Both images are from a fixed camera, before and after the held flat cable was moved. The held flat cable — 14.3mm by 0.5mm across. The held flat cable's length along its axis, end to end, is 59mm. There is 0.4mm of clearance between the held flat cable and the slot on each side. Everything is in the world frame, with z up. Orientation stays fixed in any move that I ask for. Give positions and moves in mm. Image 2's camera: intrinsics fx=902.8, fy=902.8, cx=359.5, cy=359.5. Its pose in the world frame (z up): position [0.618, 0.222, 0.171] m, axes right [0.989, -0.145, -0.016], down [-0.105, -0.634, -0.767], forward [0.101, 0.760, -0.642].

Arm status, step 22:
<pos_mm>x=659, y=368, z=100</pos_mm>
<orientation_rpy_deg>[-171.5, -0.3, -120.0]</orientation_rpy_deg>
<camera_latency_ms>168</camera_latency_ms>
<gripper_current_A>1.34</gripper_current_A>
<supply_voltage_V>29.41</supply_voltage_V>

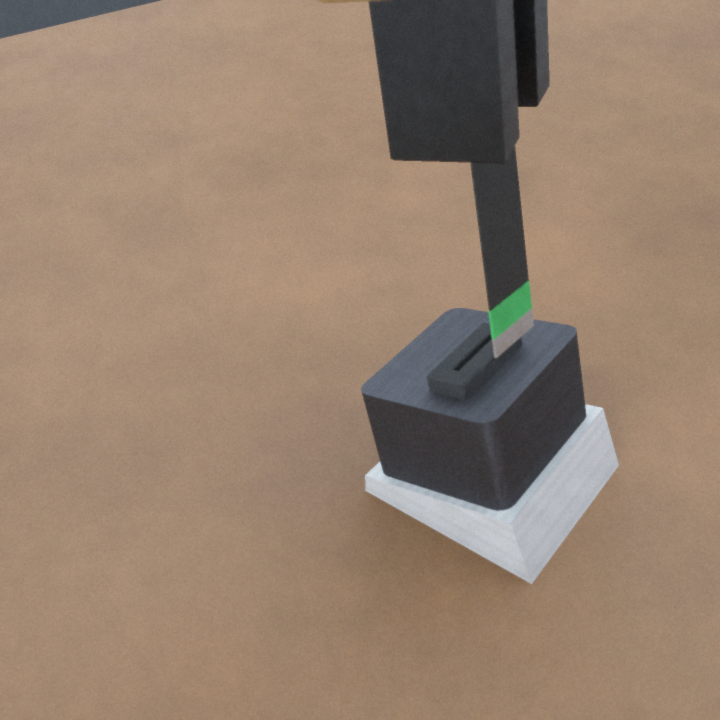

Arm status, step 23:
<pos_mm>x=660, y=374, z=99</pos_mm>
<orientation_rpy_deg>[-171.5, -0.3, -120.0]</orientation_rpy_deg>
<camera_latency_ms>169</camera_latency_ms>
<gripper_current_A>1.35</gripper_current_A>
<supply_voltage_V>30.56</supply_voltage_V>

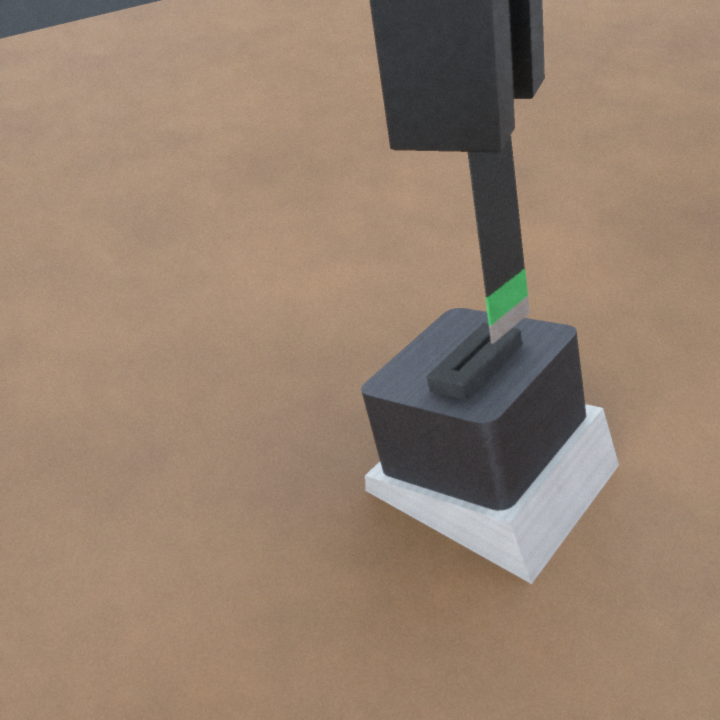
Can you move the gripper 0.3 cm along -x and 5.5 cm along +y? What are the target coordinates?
x=657, y=429, z=99
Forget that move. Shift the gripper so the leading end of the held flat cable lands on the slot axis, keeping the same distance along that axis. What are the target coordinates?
x=654, y=386, z=96
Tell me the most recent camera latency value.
169 ms
